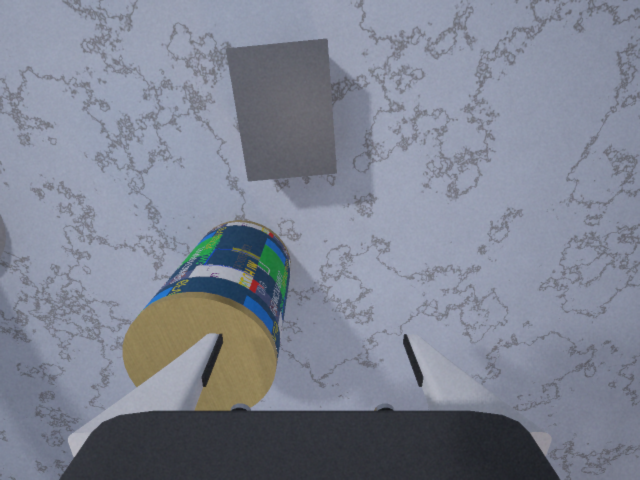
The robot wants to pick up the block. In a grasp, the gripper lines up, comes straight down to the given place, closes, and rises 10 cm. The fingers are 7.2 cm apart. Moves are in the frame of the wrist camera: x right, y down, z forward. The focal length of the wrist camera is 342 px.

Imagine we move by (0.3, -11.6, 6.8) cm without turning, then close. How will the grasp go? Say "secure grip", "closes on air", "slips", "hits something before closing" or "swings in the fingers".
hits something before closing

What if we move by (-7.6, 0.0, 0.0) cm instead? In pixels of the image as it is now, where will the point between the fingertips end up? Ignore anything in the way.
(123, 337)

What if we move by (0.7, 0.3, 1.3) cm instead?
(329, 337)

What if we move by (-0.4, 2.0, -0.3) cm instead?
(302, 390)

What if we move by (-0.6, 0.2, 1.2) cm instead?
(299, 335)

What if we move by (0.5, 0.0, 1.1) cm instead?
(326, 330)

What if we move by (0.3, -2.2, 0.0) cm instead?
(320, 284)

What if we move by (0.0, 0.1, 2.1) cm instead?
(314, 326)
